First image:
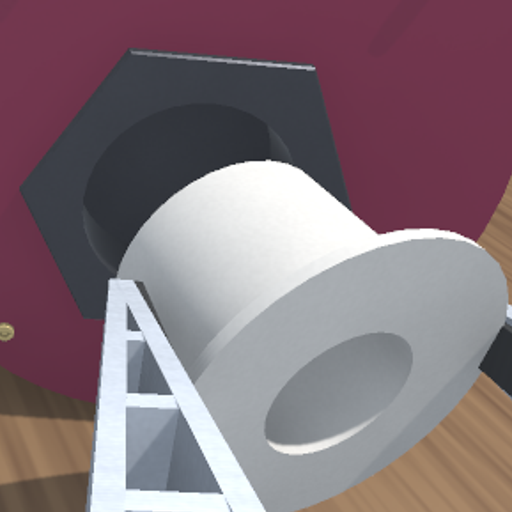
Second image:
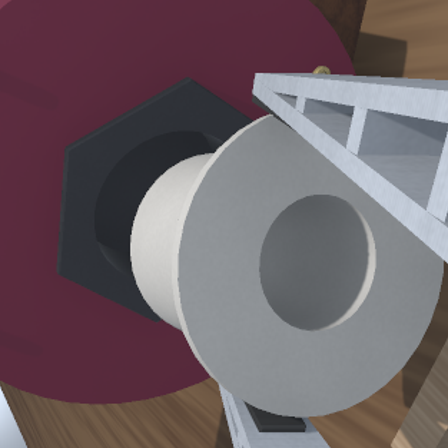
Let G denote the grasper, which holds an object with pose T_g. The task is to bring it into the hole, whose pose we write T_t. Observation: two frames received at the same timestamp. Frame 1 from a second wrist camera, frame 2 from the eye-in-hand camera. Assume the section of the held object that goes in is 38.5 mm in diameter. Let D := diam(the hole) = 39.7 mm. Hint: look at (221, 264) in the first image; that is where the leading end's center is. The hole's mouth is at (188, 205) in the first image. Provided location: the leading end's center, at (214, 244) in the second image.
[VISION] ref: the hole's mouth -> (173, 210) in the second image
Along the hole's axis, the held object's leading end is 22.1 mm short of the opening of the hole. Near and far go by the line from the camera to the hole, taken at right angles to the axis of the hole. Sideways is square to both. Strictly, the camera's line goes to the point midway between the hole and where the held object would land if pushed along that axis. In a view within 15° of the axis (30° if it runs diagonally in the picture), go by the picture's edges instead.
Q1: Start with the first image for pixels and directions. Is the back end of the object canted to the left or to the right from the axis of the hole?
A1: right
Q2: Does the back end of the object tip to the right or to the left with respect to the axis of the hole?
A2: right
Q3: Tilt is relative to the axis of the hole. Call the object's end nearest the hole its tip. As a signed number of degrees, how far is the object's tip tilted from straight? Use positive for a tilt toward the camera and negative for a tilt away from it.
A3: +14.1°
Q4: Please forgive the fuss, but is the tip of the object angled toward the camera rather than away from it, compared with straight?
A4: Yes
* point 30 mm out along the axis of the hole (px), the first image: (224, 292)
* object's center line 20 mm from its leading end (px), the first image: (291, 343)
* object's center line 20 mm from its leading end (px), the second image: (275, 255)
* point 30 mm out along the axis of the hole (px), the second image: (233, 266)
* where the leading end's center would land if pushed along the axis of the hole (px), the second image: (171, 206)
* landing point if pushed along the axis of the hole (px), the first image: (195, 203)
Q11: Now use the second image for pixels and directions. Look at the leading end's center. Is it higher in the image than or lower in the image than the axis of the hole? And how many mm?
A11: 0.6 mm higher
